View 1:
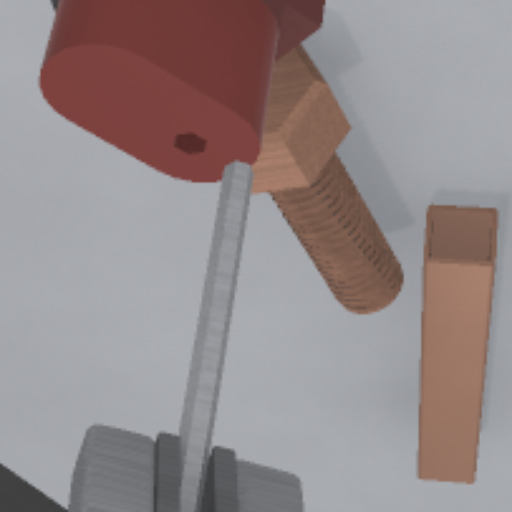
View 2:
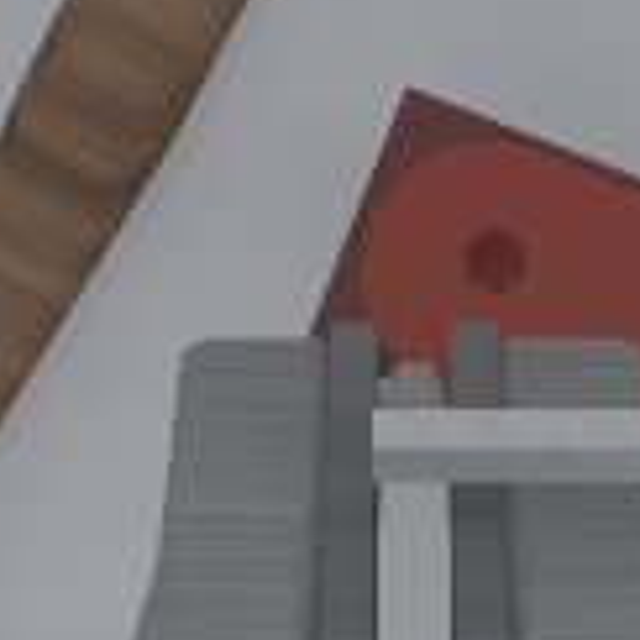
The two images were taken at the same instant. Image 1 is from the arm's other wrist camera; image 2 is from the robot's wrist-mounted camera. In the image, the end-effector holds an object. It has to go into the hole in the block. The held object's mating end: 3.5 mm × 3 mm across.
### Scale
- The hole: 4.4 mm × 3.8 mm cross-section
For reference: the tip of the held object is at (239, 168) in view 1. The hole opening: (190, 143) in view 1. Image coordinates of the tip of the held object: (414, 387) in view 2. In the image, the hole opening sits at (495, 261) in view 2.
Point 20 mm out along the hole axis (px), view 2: (503, 263)
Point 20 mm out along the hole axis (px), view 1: (164, 281)
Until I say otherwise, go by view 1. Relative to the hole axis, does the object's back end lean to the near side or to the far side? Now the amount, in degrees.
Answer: 0.0 deg
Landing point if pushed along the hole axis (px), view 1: (247, 118)
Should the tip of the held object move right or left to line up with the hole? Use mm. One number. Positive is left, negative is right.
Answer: 6.2
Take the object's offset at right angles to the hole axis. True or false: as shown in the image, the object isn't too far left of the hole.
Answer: True
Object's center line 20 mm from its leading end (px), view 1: (215, 316)
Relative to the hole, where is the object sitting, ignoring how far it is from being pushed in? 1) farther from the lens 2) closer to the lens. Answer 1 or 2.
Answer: 2
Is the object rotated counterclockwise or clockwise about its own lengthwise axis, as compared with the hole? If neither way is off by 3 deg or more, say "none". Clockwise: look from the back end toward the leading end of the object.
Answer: Counterclockwise
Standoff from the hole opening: 7.4 mm
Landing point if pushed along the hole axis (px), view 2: (414, 381)
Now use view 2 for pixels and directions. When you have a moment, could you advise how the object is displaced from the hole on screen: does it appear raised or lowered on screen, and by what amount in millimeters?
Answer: Lowered, 7.5 mm
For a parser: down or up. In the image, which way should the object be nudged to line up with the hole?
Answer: up
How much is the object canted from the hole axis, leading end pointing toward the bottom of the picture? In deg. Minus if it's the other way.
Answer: 0.0
